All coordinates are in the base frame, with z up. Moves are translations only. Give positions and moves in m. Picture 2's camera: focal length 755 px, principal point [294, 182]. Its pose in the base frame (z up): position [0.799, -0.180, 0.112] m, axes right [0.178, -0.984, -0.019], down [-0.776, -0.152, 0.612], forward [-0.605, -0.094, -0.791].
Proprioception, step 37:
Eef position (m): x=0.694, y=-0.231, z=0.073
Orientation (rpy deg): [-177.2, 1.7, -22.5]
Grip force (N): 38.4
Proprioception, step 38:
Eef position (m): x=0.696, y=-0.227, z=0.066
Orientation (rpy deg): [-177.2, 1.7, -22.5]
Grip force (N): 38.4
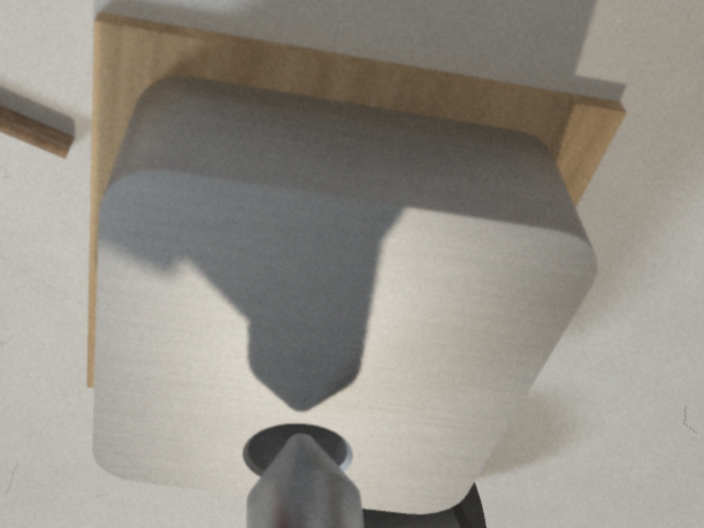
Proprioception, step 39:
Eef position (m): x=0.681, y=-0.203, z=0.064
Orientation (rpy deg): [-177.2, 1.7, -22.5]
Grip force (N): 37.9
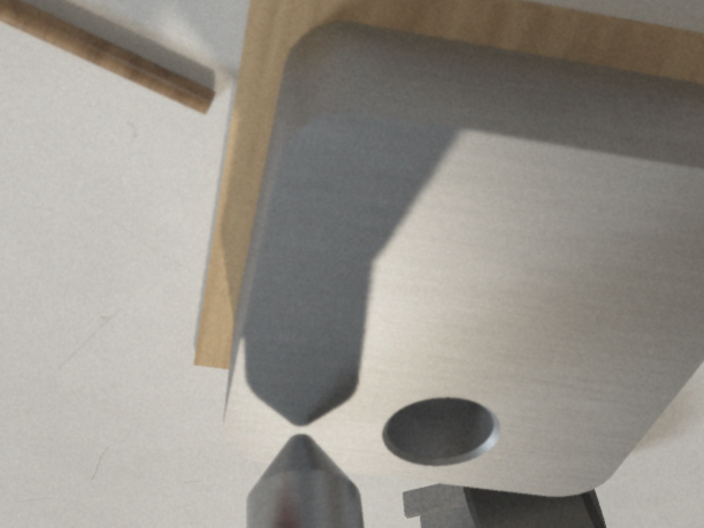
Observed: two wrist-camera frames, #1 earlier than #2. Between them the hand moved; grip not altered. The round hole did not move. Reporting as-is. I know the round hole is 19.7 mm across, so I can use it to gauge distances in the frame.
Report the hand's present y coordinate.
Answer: -0.203
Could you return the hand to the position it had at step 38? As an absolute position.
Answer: x=0.696, y=-0.227, z=0.066
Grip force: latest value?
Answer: 37.9 N
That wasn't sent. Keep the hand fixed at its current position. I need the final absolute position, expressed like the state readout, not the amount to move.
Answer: x=0.681, y=-0.203, z=0.064
